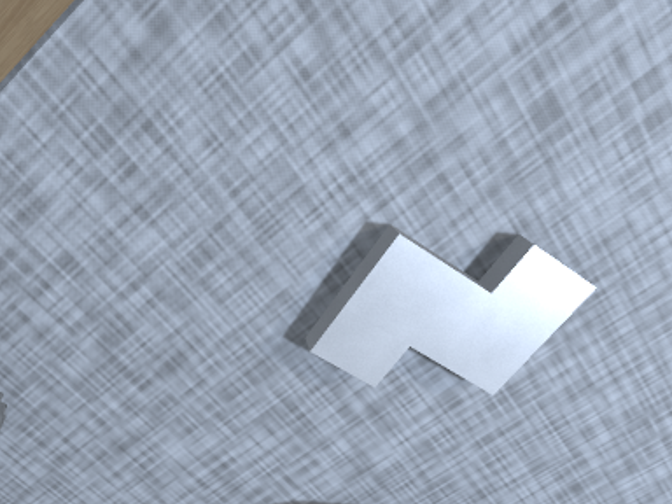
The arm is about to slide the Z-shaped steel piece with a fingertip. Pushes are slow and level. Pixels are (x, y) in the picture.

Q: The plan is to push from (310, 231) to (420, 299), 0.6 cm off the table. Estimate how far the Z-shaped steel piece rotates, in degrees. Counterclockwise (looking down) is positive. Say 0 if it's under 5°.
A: 0

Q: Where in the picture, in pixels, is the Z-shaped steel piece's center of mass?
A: (444, 313)

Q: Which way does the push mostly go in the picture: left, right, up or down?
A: right
